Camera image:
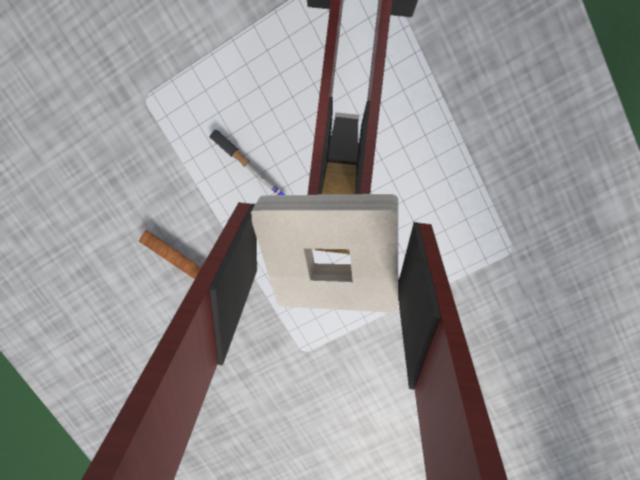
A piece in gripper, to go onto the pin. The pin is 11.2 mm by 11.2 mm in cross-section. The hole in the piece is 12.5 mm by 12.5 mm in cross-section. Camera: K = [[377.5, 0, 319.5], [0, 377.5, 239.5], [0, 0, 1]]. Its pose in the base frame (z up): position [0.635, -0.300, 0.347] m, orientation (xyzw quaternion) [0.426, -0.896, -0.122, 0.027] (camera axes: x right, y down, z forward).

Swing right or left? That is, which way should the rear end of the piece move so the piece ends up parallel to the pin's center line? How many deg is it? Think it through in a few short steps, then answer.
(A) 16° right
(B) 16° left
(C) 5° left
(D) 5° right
Leading end at (332, 248)
10 mm back along its center line: (327, 272)
If it were straight, that would be at (330, 269)
The difference has a component of 3.0 px left
At about 3.71 px/mm, that's 3.0 / 3.71 = 0.8 mm
Its rear end leans asin(0.8 / 10) = 5° that way, so its leading end points right
Final answer: D
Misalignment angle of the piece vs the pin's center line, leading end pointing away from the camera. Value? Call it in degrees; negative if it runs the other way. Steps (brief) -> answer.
Leading end at (332, 248)
10 mm back along its center line: (327, 272)
If it were straight, that would be at (330, 269)
The difference has a component of 3.6 px farther from the camera
At about 2.9 px/mm, that's 3.6 / 2.9 = 1.2 mm
Its rear end leans asin(1.2 / 10) = 7° that way, so its leading end points closer to the camera
Final answer: -7
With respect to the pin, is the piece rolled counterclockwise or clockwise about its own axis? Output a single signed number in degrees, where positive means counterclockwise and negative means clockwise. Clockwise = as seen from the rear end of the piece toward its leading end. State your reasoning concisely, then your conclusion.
Across its leading end, its midline runs from (271, 246) to (398, 249)
Matched to the pin, that would run from (270, 237) to (397, 258)
So it's rolled about 11° counterclockwise
Final answer: 11
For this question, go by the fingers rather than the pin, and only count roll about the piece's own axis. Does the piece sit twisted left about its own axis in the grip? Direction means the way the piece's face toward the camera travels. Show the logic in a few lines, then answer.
Across its leading end, its midline runs from (271, 246) to (398, 249)
Square in the fingers, that would run from (270, 237) to (397, 259)
So it's rolled about 11° left
Final answer: Yes
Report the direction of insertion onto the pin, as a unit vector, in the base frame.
[0.24, -0.24, -0.94]
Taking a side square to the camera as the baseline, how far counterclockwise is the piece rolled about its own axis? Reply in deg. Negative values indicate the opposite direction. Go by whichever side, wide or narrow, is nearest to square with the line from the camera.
16
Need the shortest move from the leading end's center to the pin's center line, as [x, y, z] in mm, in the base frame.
[-0.2, 0.2, -0.1]
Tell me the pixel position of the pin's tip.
(333, 239)
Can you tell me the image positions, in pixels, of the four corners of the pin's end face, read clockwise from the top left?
(320, 225), (350, 229), (346, 253), (317, 250)
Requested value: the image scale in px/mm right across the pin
3.3
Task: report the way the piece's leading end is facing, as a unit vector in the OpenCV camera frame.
[0.18, -0.64, 0.74]
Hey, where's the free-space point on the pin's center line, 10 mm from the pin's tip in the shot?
(331, 259)
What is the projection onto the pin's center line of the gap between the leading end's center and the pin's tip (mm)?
4.8
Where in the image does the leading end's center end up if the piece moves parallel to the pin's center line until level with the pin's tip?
(333, 239)
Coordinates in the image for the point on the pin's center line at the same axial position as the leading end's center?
(332, 249)
